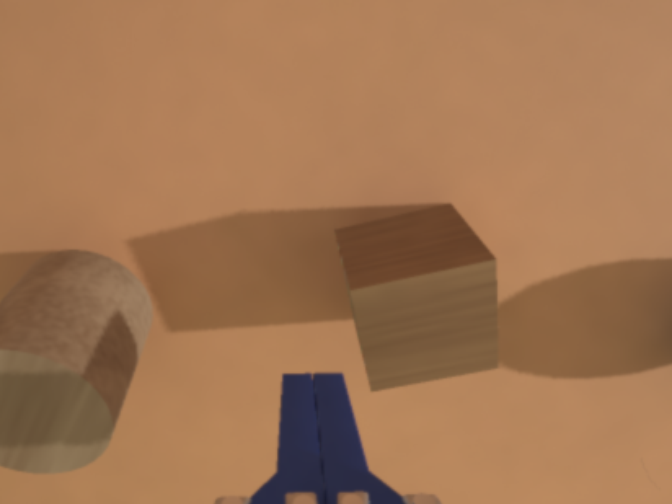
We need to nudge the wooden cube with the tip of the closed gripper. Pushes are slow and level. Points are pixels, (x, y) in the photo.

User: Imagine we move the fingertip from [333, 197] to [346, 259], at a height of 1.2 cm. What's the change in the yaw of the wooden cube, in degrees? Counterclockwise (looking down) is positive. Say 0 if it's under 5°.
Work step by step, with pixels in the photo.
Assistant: In the photo, it goes mostly down.
The center of mass is at [411, 295]. Projected to the push's height, it's at [405, 281].
The push's line passes left of the center of mass.
Pushing down, left of the center of mass, turns it counterclockwise.
Answer: 22
